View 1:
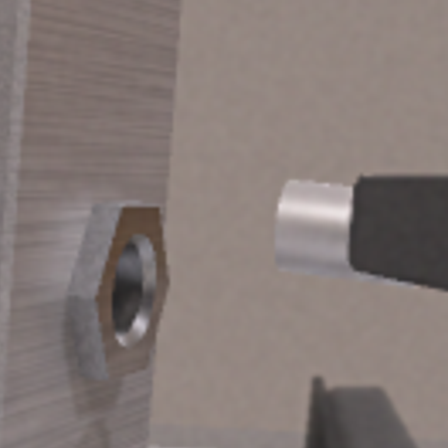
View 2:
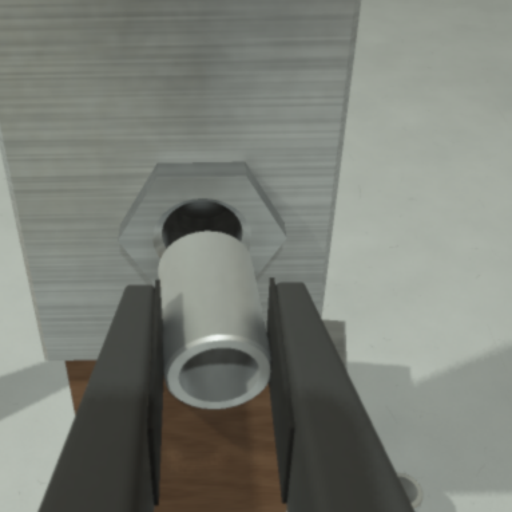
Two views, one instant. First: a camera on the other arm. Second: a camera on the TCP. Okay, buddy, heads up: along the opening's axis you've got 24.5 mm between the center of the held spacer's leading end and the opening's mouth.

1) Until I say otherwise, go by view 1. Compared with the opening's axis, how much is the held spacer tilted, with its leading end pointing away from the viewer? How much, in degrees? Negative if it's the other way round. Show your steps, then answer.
Leading end at (285, 225)
10 mm back along its center line: (347, 232)
If it were straight, that would be at (346, 231)
The difference has a component of 1.1 px away from the viewer
At about 1.55 px/mm, that's 1.1 / 1.55 = 0.7 mm
Its back end leans asin(0.7 / 10) = 4° that way, so its leading end points toward the viewer
Final answer: -4
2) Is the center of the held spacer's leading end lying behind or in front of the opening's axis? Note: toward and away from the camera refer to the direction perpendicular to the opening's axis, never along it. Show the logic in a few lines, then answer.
View 1: leading end at (285, 225), opening at (134, 290)
View 2: leading end at (205, 268), opening at (202, 239)
Let g be the gap along the axis, d the offset away from view 1's camera, and s the offset downward in view 1
s ≈ -13.0 mm
In view 1 it looks 22.3 mm out along the axis: 0.93 g + 0.37 d + 0.01 s = 22.3
In view 2 it looks 0.4 mm across the axis (right is positive): 1.0 d - 0.09 s = 0.4
Solving: g = 24.4 mm, d = -0.8 mm
Final answer: in front
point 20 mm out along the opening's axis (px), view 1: (251, 304)
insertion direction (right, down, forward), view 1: [-0.91, -0.12, 0.41]
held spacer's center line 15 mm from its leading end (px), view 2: (214, 339)
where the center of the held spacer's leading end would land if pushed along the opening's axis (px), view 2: (203, 181)
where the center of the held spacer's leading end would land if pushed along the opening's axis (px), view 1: (141, 210)
